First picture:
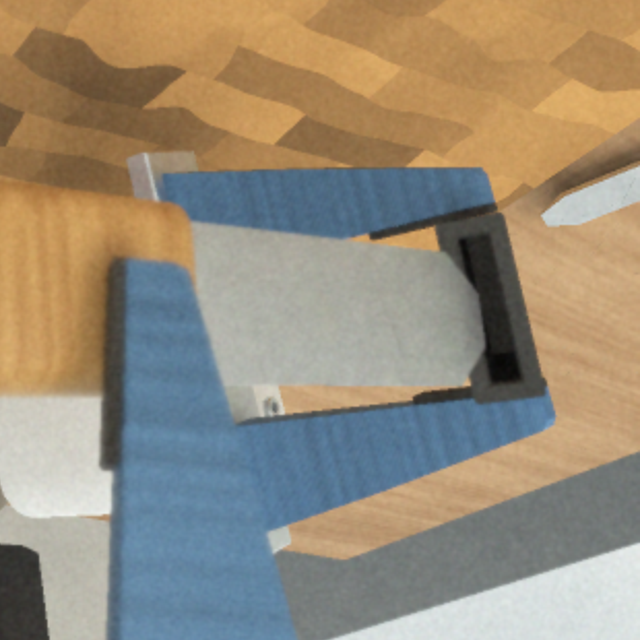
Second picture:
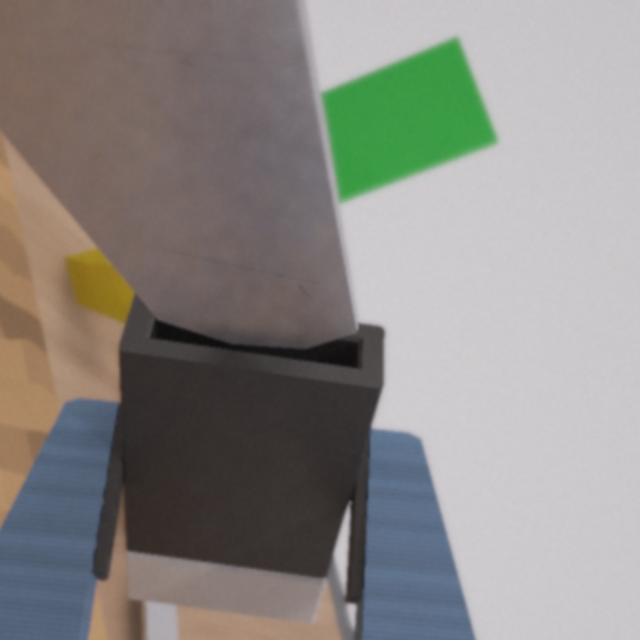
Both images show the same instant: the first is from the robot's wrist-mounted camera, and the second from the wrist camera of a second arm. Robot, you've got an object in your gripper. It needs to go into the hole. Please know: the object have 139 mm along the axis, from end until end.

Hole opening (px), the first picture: [489, 308]
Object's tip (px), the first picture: [479, 320]
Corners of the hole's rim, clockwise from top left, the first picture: [457, 239], [487, 233], [521, 380], [491, 383]
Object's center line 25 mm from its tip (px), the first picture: [378, 314]
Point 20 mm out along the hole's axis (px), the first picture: [488, 320]
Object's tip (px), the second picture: [268, 342]
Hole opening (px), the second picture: [256, 337]
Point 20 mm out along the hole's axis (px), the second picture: [275, 186]
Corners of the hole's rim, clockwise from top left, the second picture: [156, 310], [359, 339], [358, 366], [149, 335]
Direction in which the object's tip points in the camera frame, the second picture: [0.15, 0.23, 0.96]
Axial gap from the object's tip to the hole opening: 1.1 mm
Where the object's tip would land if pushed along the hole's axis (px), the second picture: [267, 350]
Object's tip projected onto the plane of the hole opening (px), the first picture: [479, 319]
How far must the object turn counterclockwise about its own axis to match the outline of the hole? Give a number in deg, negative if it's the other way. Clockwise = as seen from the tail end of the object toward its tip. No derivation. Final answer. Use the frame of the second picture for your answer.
+2
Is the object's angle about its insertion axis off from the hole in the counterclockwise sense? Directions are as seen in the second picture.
No.
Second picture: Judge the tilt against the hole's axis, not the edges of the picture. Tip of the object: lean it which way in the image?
Left
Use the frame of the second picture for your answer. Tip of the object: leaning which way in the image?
Right
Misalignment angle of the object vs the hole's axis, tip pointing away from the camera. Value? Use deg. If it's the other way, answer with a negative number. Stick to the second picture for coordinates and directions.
+30
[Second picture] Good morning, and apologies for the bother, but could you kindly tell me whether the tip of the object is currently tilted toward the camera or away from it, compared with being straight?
Away
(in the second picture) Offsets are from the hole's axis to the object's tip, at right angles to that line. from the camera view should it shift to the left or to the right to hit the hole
to the left
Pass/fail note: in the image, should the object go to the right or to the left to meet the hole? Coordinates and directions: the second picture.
To the left
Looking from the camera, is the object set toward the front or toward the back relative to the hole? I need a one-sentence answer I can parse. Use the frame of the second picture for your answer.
It is set toward the front.
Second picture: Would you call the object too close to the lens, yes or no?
Yes
